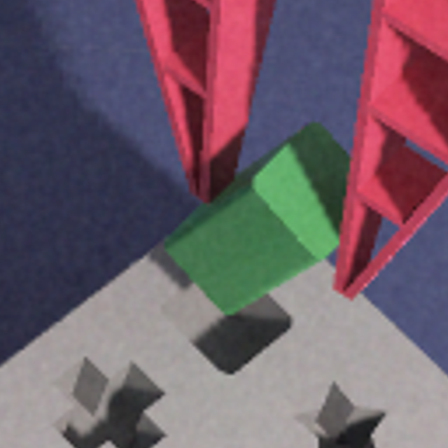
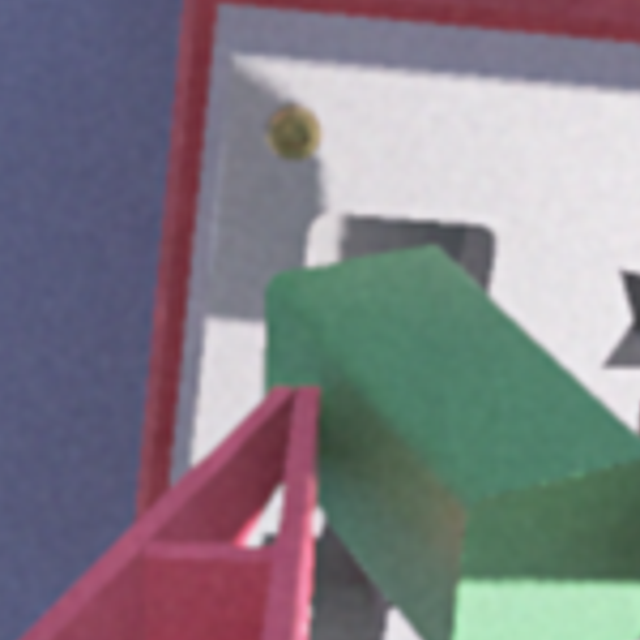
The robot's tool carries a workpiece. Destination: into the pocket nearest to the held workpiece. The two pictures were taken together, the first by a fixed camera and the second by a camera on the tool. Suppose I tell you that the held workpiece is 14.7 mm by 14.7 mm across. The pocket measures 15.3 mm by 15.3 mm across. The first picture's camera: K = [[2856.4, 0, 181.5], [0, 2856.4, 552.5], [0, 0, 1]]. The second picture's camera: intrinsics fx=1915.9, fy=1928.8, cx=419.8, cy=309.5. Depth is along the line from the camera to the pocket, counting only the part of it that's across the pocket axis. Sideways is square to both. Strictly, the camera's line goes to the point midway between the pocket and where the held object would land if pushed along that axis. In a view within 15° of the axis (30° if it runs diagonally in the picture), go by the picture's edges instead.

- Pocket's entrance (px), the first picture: (227, 315)
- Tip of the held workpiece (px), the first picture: (225, 250)
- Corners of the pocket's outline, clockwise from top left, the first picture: (155, 308), (225, 253), (297, 322), (228, 378)
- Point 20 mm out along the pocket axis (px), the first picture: (258, 244)
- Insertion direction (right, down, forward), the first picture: [-0.21, 0.43, 0.88]
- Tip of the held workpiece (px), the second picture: (353, 345)
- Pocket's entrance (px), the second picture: (395, 305)
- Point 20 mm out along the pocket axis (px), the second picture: (435, 422)
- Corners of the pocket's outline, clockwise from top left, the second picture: (312, 210), (501, 224), (472, 395), (290, 385)
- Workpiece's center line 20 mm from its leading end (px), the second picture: (479, 483)
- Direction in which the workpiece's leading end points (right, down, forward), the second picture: [-0.45, -0.45, 0.77]
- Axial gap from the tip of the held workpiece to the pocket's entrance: 10.7 mm
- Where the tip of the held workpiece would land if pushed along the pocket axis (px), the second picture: (336, 287)
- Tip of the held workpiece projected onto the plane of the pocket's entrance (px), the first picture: (209, 288)

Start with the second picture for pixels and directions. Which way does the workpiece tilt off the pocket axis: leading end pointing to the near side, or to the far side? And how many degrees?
9 deg to the near side

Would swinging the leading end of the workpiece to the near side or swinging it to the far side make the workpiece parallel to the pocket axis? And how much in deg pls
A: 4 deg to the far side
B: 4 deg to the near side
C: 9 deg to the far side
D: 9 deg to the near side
C

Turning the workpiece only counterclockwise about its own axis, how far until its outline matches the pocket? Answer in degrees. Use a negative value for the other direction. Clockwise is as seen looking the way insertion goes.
-6

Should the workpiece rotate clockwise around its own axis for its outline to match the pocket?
Yes

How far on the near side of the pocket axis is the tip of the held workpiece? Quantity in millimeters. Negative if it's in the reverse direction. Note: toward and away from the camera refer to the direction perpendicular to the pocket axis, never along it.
3.2

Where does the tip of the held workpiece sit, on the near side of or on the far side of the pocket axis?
Near side

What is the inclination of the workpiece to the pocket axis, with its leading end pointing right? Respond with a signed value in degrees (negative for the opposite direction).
-16

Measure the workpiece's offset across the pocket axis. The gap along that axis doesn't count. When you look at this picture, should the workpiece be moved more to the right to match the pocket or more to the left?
right

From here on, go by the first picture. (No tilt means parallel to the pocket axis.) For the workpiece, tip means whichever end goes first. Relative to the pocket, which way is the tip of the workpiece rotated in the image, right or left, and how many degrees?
Left, 16 degrees

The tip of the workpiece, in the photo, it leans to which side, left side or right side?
left

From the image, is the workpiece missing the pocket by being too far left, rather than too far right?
Yes
